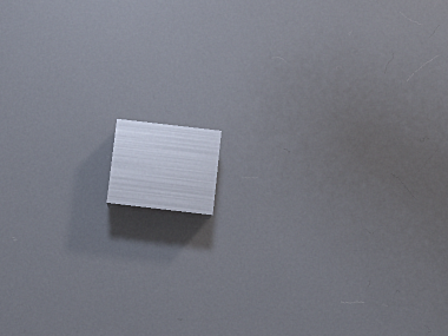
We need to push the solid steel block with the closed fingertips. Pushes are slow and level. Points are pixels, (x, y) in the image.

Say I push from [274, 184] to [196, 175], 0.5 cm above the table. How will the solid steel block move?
It slides along with almost no turn.
